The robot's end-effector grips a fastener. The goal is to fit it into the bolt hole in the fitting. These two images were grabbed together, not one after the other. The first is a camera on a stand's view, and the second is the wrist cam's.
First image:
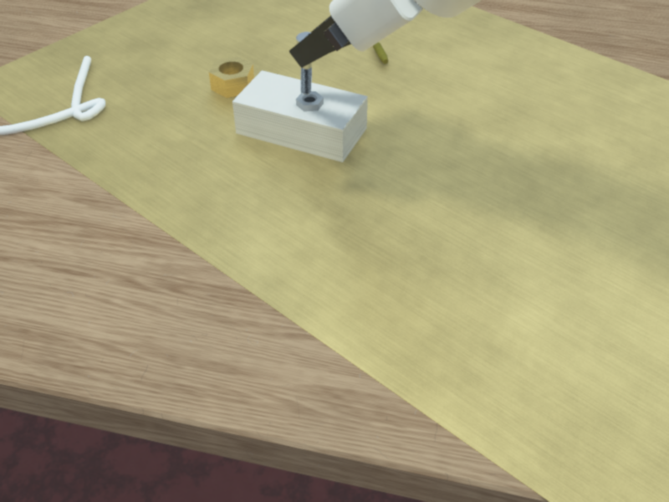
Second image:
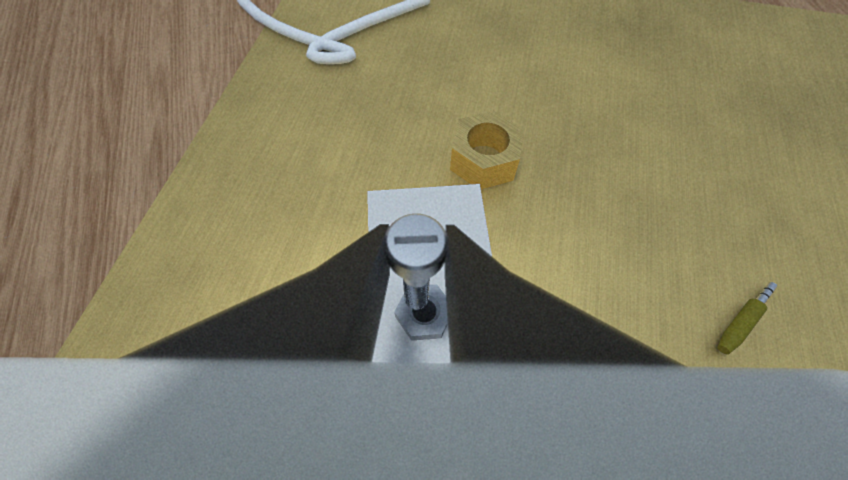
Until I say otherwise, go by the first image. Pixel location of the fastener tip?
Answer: [305, 91]
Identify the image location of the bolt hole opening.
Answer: [309, 98]
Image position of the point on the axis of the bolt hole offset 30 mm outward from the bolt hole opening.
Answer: [308, 61]
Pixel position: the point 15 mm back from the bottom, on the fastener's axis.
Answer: [306, 73]
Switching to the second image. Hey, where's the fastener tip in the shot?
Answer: [416, 298]
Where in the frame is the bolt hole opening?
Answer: [424, 309]
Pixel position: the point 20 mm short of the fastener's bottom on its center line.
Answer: [416, 276]
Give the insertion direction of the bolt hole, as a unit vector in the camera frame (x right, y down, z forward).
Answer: [0.00, 0.48, 0.88]
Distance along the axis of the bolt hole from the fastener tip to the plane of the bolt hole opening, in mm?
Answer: 6 mm
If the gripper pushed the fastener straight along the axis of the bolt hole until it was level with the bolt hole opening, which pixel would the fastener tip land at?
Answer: [416, 305]
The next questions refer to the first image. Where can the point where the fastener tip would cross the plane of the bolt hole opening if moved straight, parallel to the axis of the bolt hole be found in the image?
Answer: [306, 99]
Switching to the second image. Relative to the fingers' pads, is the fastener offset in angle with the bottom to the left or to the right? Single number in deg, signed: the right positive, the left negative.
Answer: -1
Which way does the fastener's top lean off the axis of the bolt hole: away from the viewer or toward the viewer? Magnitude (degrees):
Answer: Toward, 3 deg
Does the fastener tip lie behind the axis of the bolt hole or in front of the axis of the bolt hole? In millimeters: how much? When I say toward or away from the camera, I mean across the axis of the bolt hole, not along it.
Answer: Behind, 1 mm
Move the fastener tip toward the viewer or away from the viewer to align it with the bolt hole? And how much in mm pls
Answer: Toward, 1 mm
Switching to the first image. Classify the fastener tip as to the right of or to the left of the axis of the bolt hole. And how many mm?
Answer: Left, 3 mm
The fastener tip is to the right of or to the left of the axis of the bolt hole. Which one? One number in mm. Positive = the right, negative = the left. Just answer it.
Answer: -3
